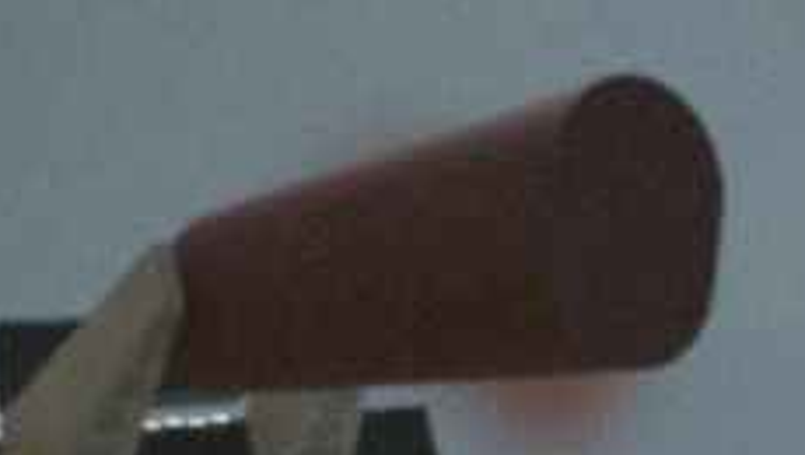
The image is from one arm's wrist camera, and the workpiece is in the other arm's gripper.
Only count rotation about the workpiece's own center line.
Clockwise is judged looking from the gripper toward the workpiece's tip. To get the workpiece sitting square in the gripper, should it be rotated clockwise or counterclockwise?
Clockwise

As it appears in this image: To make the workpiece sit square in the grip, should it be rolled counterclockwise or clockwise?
Counterclockwise
